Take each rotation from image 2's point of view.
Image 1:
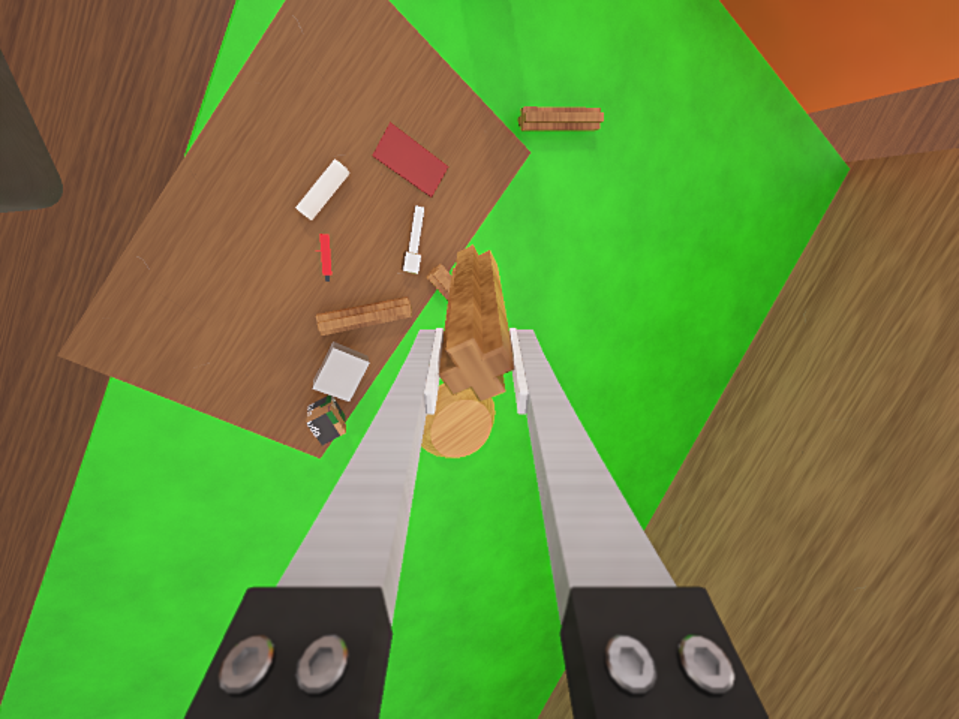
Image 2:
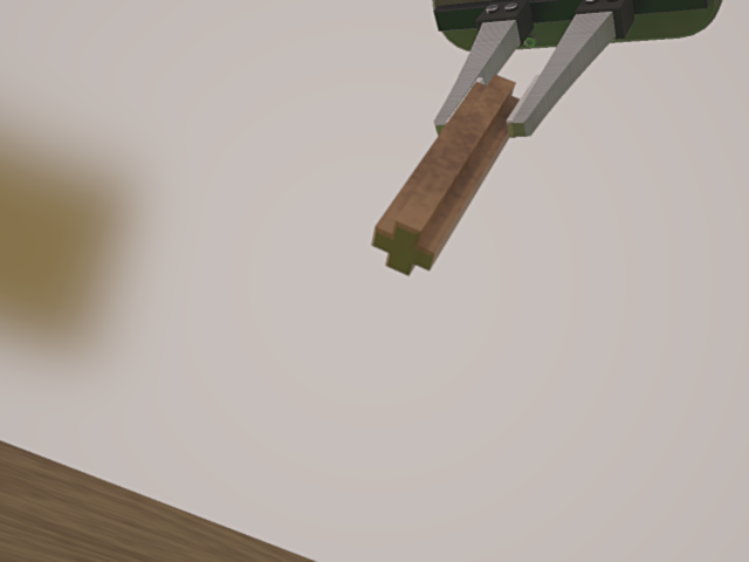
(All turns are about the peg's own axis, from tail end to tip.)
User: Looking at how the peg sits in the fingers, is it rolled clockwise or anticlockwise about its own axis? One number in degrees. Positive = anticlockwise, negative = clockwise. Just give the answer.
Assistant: -27
